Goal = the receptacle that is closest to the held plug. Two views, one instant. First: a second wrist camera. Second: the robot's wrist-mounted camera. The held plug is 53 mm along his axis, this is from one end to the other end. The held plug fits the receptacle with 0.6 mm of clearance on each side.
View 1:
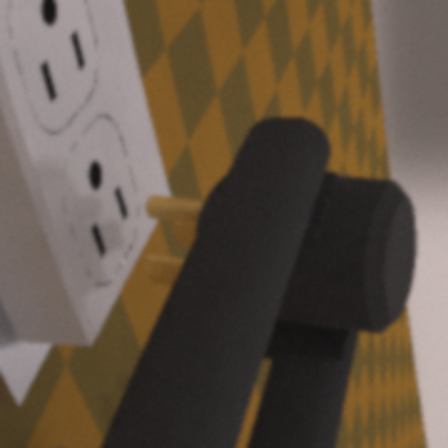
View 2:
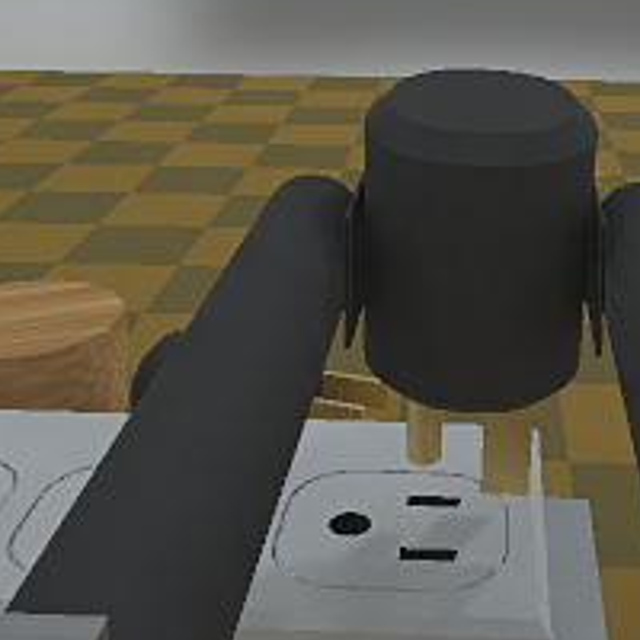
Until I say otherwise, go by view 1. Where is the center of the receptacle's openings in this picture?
[103, 200]
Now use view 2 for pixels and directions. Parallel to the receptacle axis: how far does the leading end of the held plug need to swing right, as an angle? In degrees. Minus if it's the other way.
1
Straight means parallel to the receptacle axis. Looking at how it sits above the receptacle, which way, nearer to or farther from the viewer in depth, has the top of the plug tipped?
Toward the viewer
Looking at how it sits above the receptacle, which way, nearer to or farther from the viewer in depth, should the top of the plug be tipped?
Away from the viewer
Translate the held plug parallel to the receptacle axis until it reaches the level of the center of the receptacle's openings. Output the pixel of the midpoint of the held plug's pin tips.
[465, 514]
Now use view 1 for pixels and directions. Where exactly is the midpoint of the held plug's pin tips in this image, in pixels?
[156, 229]
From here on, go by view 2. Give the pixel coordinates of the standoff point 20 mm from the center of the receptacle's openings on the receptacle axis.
[393, 387]
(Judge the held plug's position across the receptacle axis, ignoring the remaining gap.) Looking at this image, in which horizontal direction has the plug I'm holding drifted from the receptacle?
To the right.
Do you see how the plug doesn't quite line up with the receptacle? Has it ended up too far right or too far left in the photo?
It's ended up too far right.
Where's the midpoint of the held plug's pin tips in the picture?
[466, 459]
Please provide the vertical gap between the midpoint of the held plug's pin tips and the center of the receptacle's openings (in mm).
8 mm
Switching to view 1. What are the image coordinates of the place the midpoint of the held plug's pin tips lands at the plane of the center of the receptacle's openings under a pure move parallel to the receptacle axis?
[122, 229]
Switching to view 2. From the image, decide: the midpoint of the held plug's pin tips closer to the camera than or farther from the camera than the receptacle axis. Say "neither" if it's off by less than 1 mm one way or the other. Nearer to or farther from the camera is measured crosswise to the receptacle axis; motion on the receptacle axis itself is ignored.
farther
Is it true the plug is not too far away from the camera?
No
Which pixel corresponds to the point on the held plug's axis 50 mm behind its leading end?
[481, 119]
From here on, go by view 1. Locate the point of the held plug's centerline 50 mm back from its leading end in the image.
[387, 257]
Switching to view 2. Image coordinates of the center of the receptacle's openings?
[393, 525]
